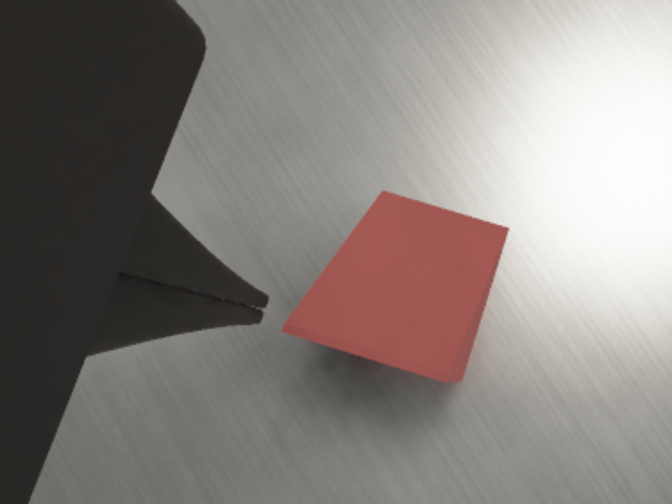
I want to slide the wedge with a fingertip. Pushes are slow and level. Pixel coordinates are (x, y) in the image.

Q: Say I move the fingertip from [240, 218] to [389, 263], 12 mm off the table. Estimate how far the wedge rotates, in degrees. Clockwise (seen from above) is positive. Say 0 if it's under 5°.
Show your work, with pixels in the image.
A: In the image, it goes mostly right.
The center of mass is at [406, 301].
The push's line passes above the center of mass.
Pushing right, above the center of mass, turns it clockwise.
Answer: 19
